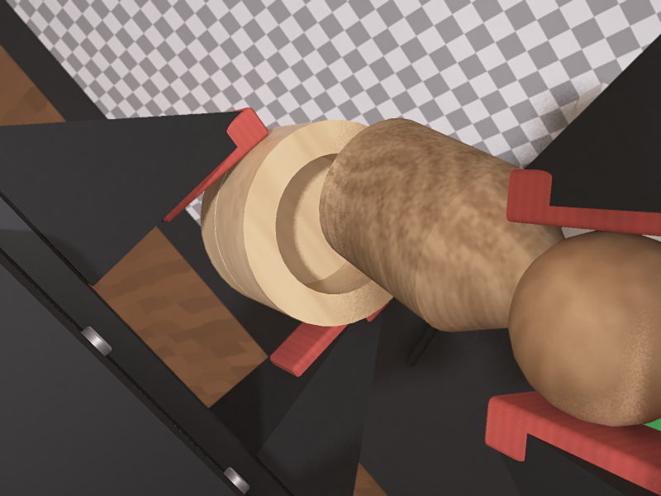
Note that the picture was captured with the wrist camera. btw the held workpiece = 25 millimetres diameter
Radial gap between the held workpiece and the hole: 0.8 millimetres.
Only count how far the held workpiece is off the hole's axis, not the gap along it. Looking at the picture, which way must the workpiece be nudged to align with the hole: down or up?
Down

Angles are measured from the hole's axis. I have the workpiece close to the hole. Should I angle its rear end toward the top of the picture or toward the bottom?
Top

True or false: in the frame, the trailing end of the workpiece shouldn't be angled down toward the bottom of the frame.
True

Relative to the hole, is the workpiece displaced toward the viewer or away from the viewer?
Toward the viewer

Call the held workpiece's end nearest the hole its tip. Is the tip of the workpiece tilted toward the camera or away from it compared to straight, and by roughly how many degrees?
Toward the camera, 8.5°
